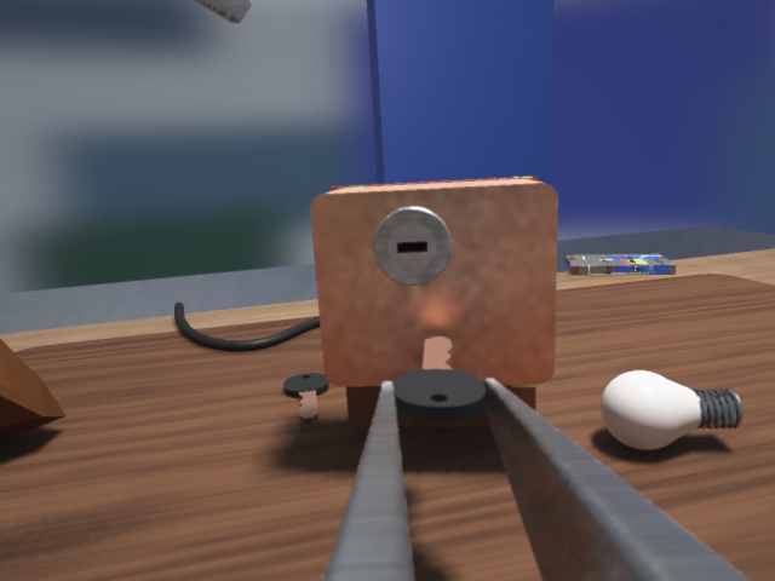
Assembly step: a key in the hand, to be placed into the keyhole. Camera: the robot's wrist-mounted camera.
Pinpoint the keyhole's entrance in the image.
(412, 247)
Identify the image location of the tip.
(439, 340)
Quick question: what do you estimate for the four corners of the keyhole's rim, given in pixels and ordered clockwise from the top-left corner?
(396, 242), (427, 241), (427, 251), (397, 253)
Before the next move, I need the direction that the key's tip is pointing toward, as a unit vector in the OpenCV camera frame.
[0.10, -0.24, 0.97]
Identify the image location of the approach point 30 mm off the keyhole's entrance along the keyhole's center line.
(406, 266)
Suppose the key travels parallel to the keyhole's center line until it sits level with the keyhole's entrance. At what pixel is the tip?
(439, 336)
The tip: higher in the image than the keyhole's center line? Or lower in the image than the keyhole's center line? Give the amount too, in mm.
lower, 27.9 mm
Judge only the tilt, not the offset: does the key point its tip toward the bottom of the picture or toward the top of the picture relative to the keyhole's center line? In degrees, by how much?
0 degrees
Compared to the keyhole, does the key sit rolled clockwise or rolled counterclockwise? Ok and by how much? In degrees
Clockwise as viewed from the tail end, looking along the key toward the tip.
clockwise, 2 degrees
